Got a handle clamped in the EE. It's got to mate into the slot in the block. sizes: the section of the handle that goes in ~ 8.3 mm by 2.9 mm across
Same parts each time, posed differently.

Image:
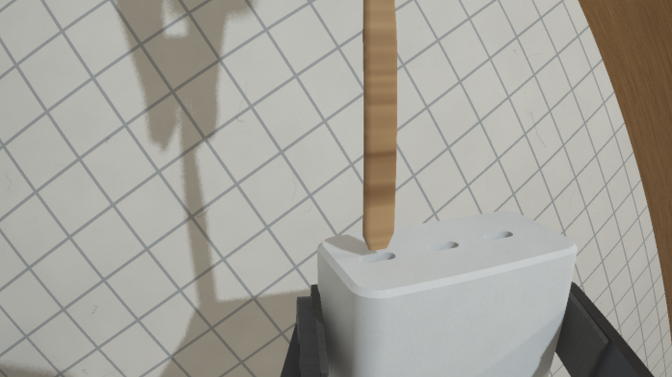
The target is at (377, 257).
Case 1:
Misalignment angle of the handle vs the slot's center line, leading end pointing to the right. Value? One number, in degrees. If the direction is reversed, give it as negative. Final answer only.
0
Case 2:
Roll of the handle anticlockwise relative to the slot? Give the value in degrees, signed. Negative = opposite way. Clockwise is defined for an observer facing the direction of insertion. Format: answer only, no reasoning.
0
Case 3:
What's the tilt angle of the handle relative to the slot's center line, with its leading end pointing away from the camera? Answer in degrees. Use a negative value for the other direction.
0
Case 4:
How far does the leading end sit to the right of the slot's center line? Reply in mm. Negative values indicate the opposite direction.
0.0
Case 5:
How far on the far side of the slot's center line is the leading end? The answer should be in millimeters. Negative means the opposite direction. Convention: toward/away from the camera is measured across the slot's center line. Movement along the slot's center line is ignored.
0.0
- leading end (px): (377, 248)

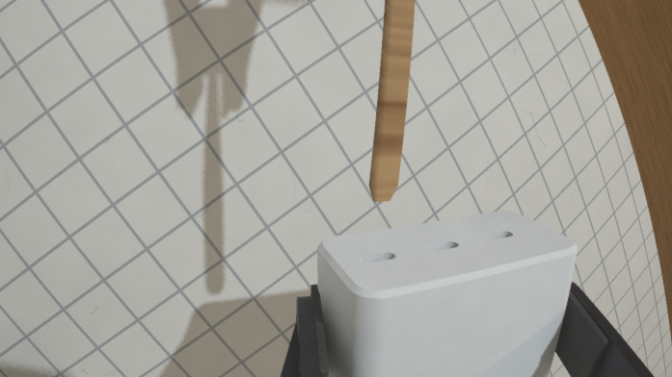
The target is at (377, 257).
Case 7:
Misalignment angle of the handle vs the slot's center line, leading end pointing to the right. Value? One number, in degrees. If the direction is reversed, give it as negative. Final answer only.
-5
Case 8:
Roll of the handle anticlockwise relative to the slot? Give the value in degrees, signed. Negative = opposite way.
10
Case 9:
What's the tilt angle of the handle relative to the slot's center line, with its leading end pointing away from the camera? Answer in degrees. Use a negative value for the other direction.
-2
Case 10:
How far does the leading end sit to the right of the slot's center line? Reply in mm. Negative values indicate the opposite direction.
0.6
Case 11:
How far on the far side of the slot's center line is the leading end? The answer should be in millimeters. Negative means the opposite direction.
4.5
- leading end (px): (381, 200)

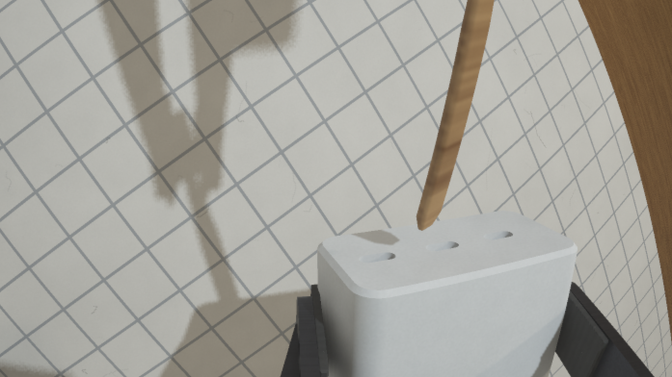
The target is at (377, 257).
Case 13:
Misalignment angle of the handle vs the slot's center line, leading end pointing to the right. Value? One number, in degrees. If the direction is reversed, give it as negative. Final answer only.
-9
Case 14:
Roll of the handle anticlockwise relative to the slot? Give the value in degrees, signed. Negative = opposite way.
23
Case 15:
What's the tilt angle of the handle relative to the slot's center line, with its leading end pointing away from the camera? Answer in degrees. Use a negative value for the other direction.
19
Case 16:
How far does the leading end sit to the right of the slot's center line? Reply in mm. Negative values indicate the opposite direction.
11.6
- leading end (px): (425, 225)
